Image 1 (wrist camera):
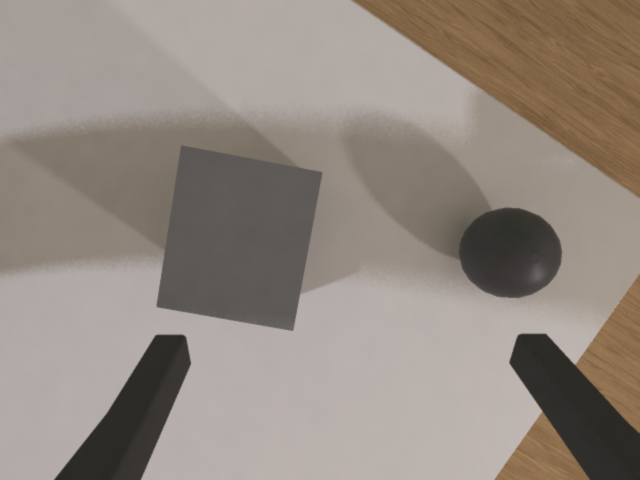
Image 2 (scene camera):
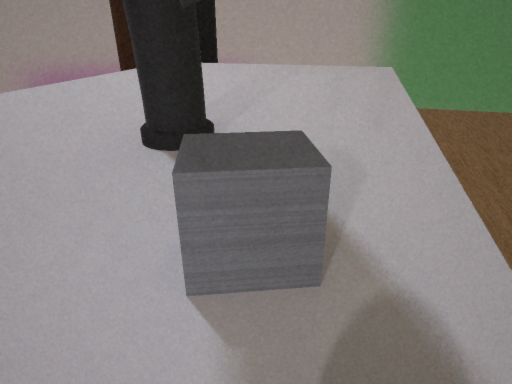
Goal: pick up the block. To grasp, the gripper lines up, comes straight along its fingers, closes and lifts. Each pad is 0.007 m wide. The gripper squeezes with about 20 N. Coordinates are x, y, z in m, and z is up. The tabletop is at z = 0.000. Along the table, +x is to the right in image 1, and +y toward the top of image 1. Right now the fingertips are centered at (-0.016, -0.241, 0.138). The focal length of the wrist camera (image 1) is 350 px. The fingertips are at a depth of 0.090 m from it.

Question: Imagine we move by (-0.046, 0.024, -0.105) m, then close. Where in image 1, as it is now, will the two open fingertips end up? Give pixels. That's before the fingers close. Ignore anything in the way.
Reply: (170, 232) and (322, 233)

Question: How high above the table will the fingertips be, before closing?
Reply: 0.033 m

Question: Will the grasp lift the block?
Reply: Yes.

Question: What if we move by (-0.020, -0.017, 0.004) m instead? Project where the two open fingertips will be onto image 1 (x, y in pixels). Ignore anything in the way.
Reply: (104, 423) and (437, 421)

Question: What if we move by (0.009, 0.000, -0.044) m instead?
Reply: (254, 304) and (470, 304)

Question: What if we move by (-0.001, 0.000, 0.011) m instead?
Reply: (167, 369) and (536, 367)

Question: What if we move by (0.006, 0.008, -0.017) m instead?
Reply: (229, 301) and (502, 301)

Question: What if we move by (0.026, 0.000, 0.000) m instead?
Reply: (289, 348) and (609, 347)

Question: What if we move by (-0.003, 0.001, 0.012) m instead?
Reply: (158, 367) and (531, 365)
